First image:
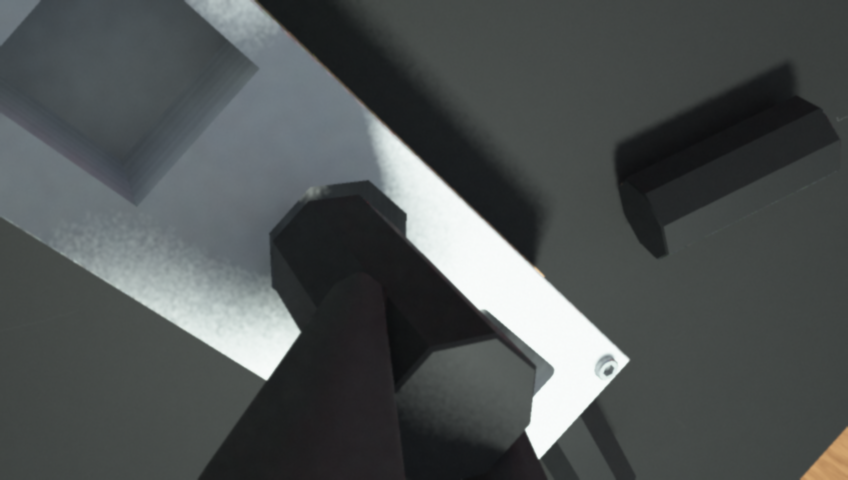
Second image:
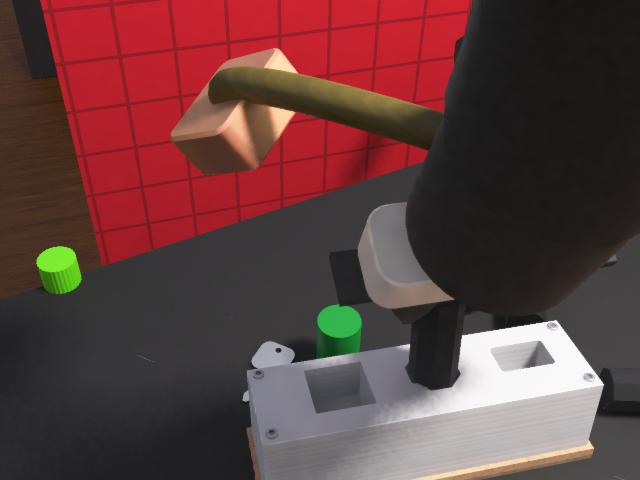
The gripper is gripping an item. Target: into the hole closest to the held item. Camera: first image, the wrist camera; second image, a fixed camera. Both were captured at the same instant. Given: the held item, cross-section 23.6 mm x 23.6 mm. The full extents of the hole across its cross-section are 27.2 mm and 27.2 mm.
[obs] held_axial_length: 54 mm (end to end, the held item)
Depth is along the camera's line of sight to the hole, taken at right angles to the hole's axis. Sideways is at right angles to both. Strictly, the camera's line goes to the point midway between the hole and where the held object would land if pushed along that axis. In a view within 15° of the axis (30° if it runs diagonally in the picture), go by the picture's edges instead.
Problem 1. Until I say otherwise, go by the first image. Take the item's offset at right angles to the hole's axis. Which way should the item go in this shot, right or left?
It should go right.
